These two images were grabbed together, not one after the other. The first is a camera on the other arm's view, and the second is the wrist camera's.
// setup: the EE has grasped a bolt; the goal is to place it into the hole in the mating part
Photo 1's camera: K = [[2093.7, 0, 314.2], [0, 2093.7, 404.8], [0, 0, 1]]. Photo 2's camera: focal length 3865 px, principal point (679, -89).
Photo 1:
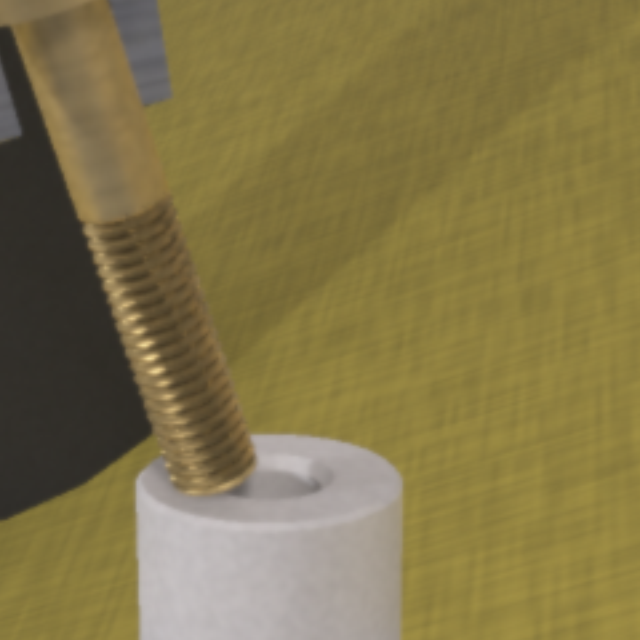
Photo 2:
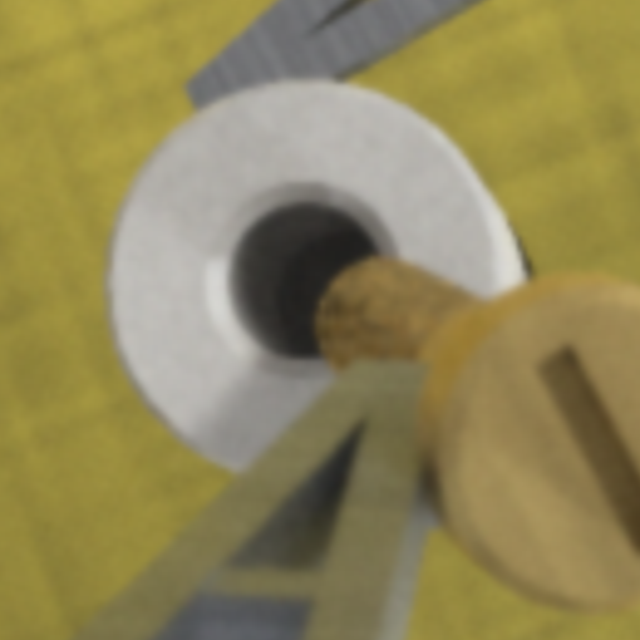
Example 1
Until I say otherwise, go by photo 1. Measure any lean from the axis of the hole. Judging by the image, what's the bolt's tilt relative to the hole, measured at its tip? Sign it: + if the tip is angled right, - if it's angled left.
15.6°
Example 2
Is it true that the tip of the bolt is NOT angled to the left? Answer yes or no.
yes
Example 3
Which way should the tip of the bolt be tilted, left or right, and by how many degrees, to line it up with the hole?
Left, 15.6 degrees
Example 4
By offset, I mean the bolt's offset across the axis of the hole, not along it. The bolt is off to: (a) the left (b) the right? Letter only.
a
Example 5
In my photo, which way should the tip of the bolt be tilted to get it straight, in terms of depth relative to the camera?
Toward the camera
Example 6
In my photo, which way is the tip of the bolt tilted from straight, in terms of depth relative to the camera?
Away from the camera
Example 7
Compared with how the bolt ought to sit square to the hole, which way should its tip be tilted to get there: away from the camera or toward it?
Toward it
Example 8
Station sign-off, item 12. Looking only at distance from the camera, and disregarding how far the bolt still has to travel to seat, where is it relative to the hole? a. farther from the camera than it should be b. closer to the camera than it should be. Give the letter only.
b
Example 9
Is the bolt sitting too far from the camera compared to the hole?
No
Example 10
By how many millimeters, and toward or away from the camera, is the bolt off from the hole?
1.9 mm toward the camera.
